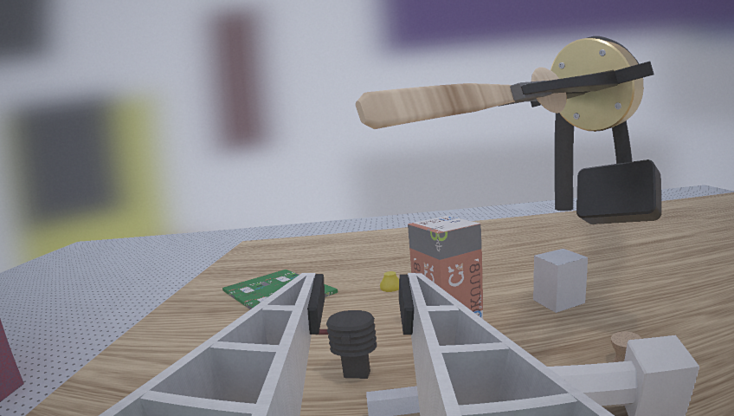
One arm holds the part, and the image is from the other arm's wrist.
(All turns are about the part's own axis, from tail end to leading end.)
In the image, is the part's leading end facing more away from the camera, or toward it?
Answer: Toward
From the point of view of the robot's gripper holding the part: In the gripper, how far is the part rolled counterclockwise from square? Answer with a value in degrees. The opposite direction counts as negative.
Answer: -4.6
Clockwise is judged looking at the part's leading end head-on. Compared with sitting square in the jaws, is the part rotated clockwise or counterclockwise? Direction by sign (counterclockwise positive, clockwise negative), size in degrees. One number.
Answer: 4.6
